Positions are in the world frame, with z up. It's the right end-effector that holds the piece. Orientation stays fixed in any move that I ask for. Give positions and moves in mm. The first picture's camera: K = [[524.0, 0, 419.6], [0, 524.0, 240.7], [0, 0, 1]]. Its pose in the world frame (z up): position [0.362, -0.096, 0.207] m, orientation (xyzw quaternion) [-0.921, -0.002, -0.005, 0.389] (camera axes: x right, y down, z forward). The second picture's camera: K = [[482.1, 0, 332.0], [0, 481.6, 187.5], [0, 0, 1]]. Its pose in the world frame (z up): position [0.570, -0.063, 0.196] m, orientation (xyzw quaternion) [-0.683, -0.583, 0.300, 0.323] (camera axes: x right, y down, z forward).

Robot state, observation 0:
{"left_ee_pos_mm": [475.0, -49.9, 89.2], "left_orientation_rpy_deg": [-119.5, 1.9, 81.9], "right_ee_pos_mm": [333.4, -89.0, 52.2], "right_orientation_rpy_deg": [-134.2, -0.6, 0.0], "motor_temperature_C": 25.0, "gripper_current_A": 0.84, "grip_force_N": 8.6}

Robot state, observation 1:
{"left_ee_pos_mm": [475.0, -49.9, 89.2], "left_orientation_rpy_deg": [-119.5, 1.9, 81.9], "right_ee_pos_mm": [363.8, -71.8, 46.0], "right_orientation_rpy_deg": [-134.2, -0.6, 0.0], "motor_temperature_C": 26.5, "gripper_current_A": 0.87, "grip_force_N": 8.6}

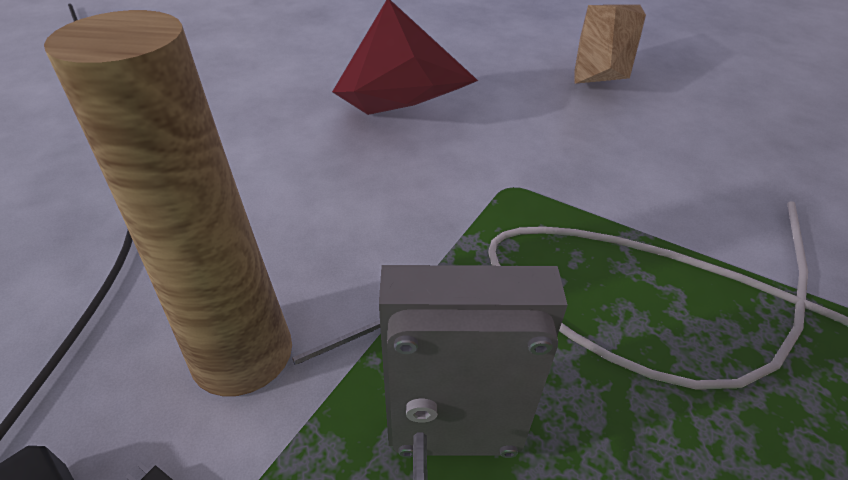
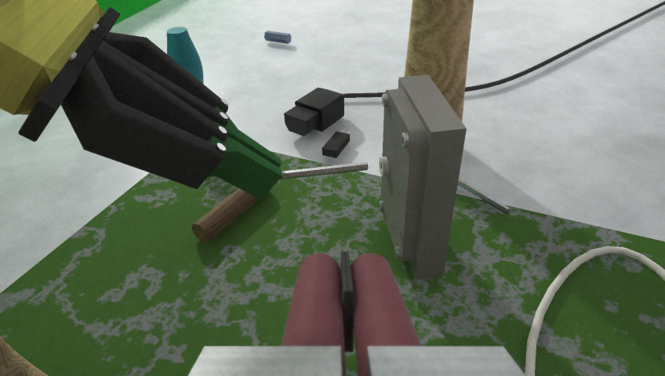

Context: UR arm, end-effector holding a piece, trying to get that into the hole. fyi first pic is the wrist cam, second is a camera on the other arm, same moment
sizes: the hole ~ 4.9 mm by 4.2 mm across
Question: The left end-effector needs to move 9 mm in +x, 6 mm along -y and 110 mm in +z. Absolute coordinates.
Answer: [484.0, -55.9, 199.2]
